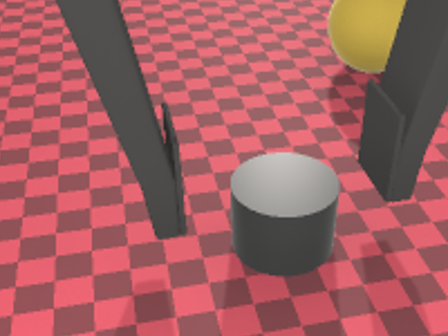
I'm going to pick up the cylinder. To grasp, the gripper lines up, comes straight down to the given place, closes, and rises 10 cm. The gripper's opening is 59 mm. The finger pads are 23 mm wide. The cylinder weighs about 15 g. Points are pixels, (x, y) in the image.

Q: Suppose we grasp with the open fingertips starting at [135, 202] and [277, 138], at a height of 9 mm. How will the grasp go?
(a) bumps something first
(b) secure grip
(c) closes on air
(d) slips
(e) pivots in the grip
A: c
